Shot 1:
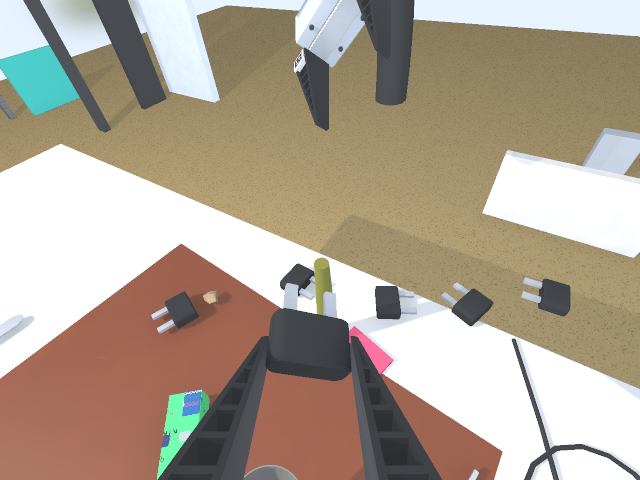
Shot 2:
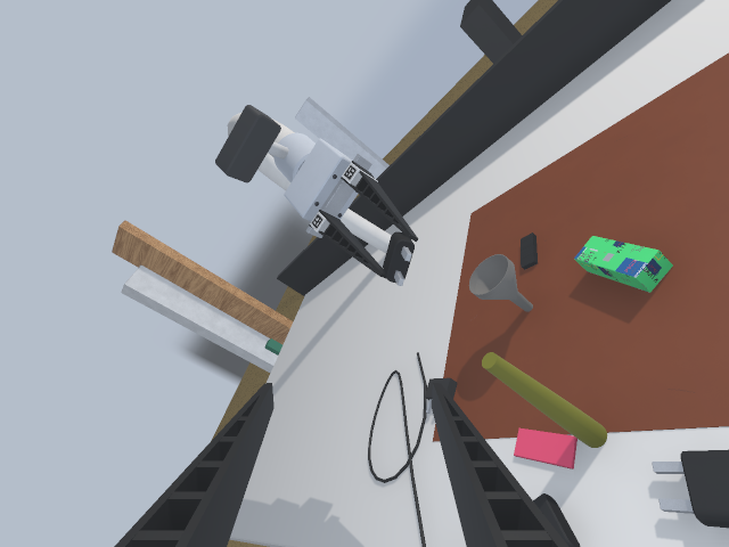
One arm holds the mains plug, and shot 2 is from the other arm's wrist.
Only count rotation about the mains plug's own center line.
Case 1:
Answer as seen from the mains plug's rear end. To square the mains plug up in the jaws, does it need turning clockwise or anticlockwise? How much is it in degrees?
anticlockwise, 22°
